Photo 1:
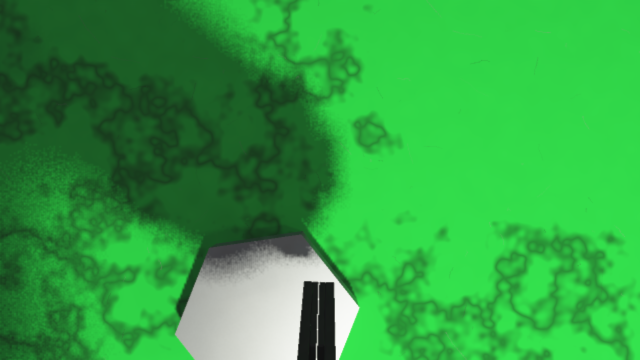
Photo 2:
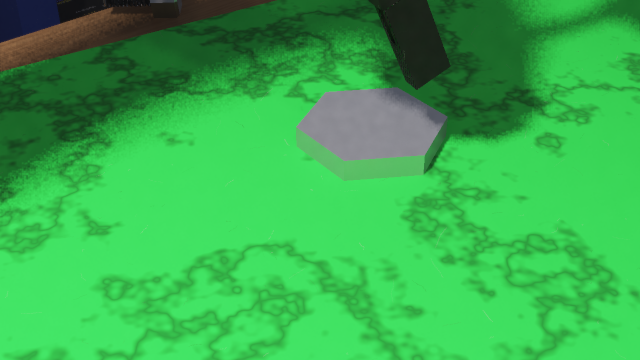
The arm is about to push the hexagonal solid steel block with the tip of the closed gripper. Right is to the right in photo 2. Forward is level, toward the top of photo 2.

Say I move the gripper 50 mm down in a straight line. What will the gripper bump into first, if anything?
The hexagonal solid steel block
